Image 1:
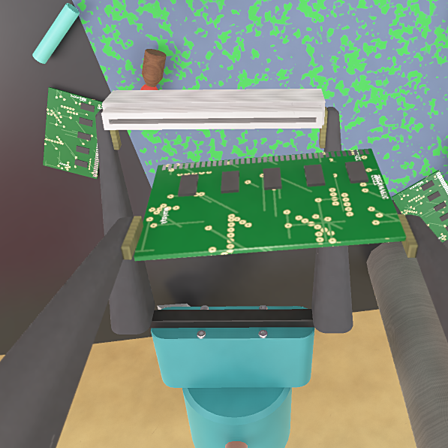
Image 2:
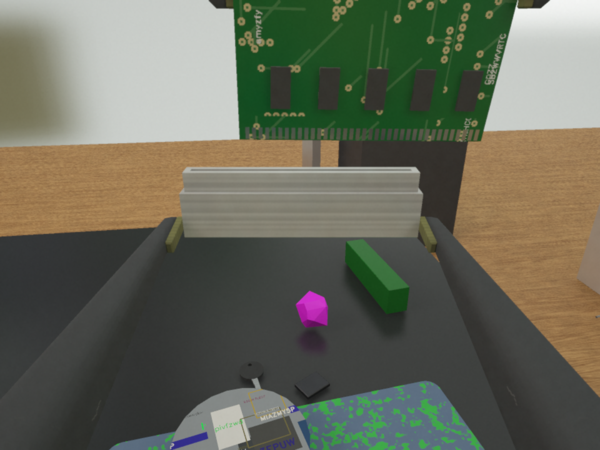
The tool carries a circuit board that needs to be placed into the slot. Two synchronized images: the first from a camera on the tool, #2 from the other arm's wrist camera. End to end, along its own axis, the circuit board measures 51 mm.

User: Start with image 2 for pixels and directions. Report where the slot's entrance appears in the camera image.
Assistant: (301, 170)
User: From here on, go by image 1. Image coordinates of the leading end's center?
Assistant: (264, 158)
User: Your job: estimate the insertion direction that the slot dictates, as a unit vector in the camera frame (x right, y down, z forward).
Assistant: [0.00, -0.53, 0.85]
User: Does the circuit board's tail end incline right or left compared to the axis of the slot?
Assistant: Right
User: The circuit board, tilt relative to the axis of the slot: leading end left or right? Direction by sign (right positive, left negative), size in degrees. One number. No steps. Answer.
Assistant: -3
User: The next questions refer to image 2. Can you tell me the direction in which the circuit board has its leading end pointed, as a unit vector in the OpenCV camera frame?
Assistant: [-0.03, 0.86, 0.52]
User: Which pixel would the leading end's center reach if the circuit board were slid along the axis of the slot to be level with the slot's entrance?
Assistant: (359, 178)
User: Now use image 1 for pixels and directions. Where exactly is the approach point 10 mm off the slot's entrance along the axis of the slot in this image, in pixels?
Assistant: (209, 130)
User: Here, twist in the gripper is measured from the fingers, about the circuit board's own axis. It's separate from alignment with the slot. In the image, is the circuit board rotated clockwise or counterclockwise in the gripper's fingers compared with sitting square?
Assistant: counterclockwise
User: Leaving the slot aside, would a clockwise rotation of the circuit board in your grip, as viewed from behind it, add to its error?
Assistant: No
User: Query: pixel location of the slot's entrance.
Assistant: (212, 120)
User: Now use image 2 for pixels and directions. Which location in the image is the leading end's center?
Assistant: (362, 140)
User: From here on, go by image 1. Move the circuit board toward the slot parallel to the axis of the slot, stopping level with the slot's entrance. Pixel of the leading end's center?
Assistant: (264, 144)
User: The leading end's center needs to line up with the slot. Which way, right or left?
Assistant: Left
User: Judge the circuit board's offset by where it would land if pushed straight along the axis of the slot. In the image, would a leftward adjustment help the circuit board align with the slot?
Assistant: Yes
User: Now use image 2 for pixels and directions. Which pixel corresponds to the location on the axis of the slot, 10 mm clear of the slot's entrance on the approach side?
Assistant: (301, 141)
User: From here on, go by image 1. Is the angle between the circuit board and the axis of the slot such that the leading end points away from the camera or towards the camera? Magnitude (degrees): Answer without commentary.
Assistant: Towards, 6 deg
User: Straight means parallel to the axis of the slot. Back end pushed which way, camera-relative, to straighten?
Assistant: Toward the camera.
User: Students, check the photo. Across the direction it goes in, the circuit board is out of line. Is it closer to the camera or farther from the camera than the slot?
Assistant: Farther
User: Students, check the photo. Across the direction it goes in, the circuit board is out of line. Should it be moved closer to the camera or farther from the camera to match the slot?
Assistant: Closer
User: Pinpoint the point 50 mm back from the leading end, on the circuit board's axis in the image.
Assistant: (269, 247)
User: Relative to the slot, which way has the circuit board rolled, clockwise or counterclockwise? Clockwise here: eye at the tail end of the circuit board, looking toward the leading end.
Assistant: Counterclockwise
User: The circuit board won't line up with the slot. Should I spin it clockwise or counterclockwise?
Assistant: Spin it 4° clockwise.
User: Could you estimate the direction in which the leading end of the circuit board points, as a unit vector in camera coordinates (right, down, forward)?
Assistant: [-0.03, -0.62, 0.78]
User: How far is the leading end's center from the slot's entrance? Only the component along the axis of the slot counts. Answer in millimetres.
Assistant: 12.8 mm
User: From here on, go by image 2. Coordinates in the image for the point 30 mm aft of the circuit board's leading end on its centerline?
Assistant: (373, 36)
